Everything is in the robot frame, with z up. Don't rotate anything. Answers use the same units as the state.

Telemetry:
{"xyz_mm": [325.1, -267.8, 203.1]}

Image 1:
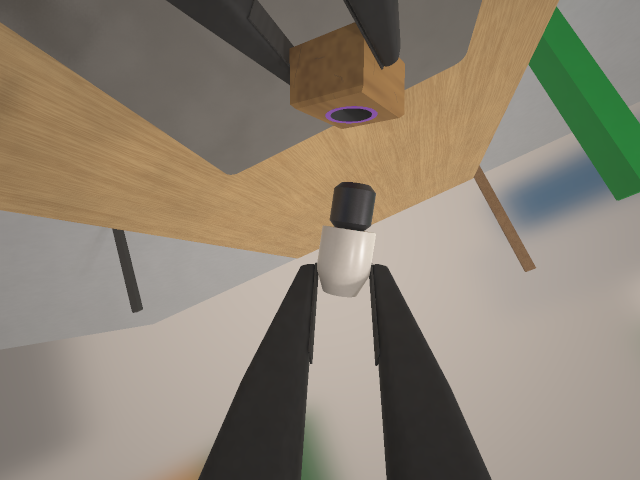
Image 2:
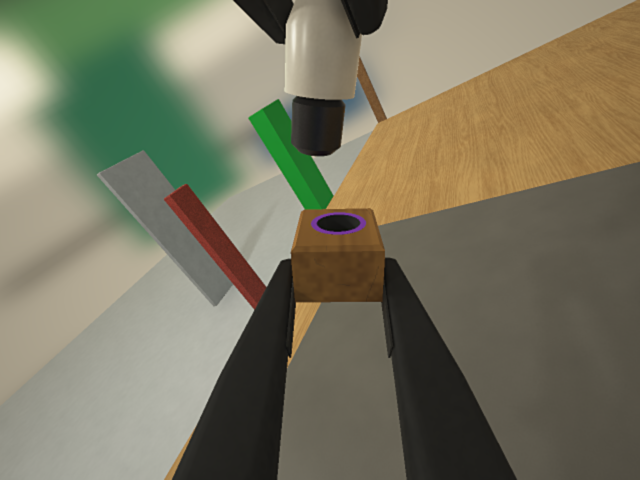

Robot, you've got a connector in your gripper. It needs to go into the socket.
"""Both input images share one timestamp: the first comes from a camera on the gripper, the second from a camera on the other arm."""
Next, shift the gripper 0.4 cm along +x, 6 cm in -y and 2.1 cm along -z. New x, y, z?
[329.1, -327.8, 182.1]
